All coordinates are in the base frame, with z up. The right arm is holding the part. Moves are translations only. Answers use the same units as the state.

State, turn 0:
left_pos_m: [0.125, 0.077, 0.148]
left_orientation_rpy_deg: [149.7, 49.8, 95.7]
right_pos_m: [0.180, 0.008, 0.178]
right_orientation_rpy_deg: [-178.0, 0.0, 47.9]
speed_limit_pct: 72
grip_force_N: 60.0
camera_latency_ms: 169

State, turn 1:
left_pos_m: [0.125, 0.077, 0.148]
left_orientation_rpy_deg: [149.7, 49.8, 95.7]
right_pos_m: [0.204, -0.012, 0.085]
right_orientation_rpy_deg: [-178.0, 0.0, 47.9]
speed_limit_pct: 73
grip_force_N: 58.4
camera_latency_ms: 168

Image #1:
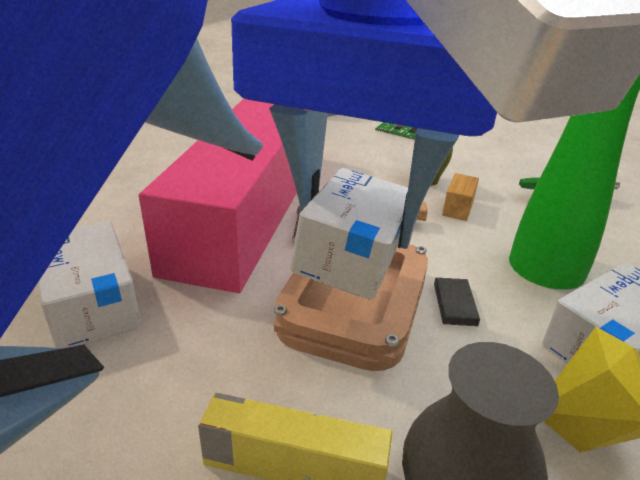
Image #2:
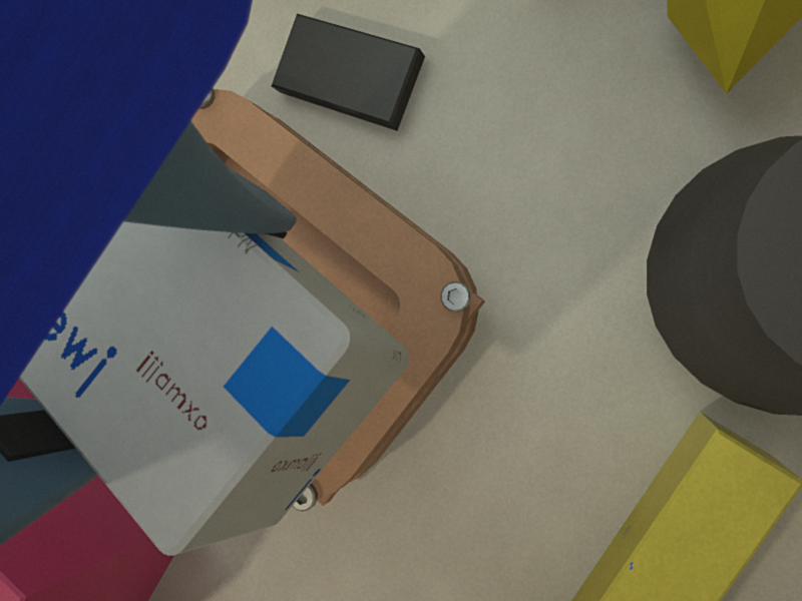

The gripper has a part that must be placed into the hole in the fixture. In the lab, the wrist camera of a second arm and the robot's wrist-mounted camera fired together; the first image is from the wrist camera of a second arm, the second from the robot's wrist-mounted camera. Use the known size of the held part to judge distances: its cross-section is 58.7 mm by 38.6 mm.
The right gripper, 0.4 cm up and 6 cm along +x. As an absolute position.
[0.264, -0.012, 0.089]
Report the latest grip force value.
58.4 N
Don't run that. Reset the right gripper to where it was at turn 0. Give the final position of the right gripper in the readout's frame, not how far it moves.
[0.180, 0.008, 0.178]
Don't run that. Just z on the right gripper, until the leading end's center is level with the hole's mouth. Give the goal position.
[0.204, -0.012, 0.061]
